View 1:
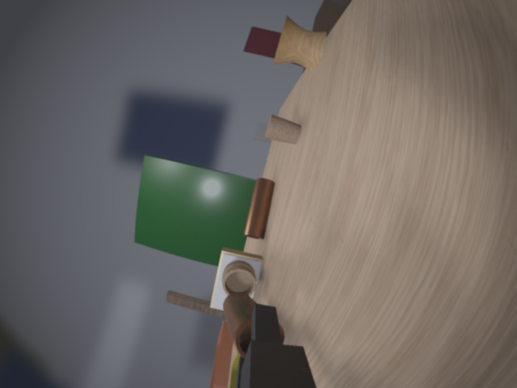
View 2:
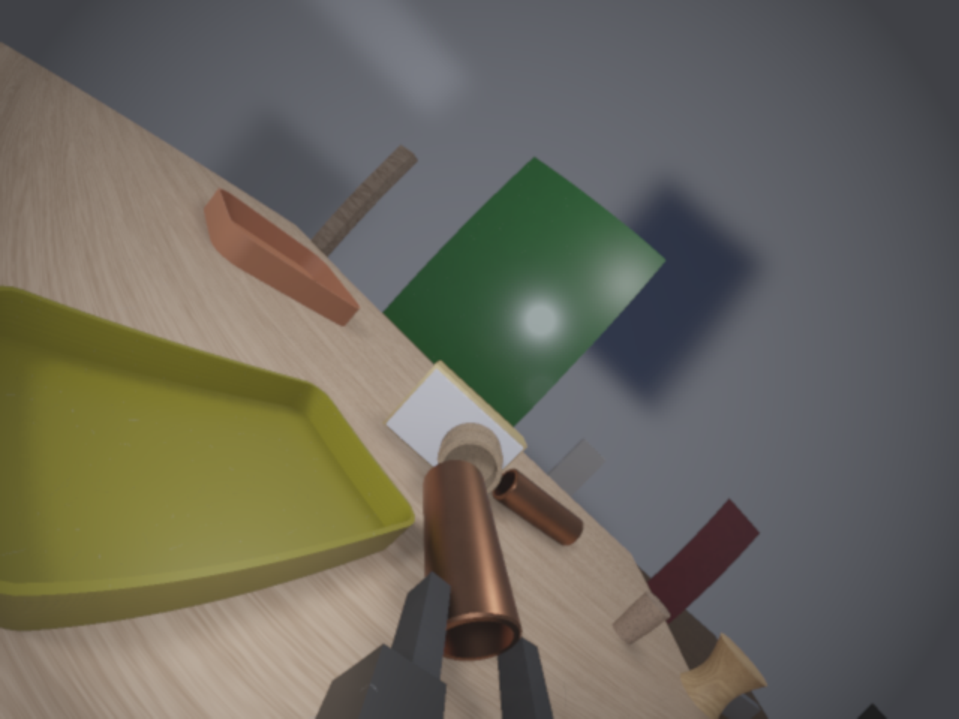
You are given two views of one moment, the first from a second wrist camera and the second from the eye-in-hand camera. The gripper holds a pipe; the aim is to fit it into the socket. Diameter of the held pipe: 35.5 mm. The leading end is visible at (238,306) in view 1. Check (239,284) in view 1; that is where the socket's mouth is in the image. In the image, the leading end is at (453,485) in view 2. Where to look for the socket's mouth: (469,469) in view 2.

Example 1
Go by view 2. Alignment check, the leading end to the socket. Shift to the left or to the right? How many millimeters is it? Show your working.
Leading end at (453,485), socket at (469,469)
Gap along the axis ≈ 44.0 mm
Pushed straight in, it lands at (457,460)
Its miss has a component of 13.1 px to the left
Scale that way ≈ 1.47 px/mm
Offset = 13.1 / 1.47 = 8.9 mm
Answer: 8.9 mm right
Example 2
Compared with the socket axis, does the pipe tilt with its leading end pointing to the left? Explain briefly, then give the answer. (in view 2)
Leading end at (453,485)
50 mm back along its center line: (461,546)
If it were straight, that would be at (447,527)
The difference has a component of 15.9 px to the right
At about 2.19 px/mm, that's 15.9 / 2.19 = 7.3 mm
Its back end leans asin(7.3 / 50) = 8° that way, so its leading end points to the left
Answer: Yes
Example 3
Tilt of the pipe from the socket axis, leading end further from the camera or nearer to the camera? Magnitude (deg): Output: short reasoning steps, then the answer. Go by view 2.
Leading end at (453,485)
50 mm back along its center line: (461,546)
If it were straight, that would be at (447,527)
The difference has a component of 19.2 px further from the camera
At about 1.82 px/mm, that's 19.2 / 1.82 = 10.5 mm
Its back end leans asin(10.5 / 50) = 12° that way, so its leading end points nearer to the camera
Answer: 12 degrees nearer
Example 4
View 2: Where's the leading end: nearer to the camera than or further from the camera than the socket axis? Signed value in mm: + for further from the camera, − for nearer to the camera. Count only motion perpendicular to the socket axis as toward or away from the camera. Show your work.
View 2: leading end at (453,485), socket at (469,469)
View 1: leading end at (238,306), socket at (239,284)
Let g be the gap along the axis, d the offset away from view 2's camera, and s the offset to the right in view 2
s ≈ -8.9 mm
In view 2 it looks 9.7 mm out along the axis: 0.35 g + 0.94 d + 0.04 s = 9.7
In view 1 it looks 25.4 mm out along the axis: 0.36 g - 0.37 d - 0.86 s = 25.4
Solving: g = 43.6 mm, d = -5.5 mm
Answer: -5.5
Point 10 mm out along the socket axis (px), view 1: (239,287)
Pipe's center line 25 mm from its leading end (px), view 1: (241,312)
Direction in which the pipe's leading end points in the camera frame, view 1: [-0.22, 0.26, 0.94]
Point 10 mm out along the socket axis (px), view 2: (469,475)
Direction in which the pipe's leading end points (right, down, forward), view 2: [-0.12, -0.32, 0.94]
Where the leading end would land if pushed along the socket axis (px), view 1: (238,292)
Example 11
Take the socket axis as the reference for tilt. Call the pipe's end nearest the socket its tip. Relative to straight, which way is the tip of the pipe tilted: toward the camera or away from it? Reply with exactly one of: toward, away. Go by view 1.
away
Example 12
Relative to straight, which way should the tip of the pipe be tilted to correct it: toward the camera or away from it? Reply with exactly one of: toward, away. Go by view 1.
toward
